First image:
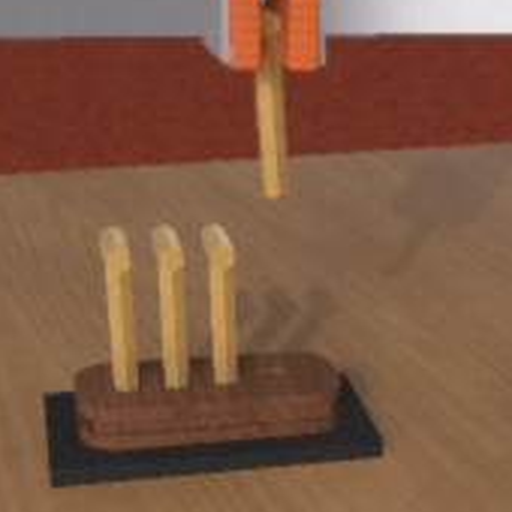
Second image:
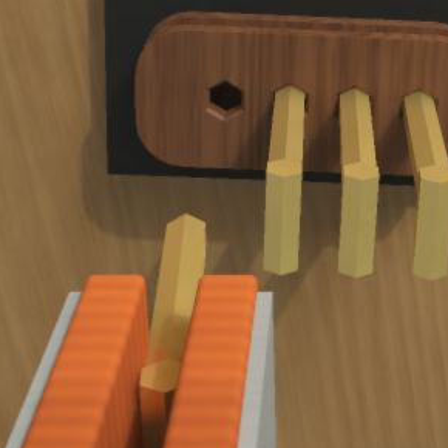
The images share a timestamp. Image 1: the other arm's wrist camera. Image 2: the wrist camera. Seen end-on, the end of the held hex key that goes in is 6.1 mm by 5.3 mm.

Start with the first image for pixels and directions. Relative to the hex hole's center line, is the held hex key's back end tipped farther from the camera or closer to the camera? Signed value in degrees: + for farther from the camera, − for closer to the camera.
-4.1
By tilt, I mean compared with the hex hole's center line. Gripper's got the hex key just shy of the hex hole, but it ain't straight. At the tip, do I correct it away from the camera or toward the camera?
Toward
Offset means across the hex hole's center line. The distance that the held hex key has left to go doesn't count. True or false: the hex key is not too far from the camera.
False
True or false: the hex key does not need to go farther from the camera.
True
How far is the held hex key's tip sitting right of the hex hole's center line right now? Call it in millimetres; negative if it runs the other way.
1.4
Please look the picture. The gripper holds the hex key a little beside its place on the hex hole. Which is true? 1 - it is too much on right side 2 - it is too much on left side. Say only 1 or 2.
1
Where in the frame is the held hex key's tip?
(276, 194)
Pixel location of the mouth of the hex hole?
(272, 374)
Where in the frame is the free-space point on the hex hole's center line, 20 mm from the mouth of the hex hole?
(271, 298)
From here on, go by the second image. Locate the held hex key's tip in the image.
(186, 232)
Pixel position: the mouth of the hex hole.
(225, 100)
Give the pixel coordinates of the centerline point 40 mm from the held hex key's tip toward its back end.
(166, 408)
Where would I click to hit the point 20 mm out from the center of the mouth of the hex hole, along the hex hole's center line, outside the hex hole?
(214, 149)
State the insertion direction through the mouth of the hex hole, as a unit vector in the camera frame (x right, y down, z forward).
[-0.02, -0.32, 0.95]
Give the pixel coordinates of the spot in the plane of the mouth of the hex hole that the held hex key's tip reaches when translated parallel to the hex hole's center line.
(216, 103)
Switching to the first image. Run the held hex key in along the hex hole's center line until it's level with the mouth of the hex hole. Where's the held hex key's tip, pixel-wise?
(278, 373)
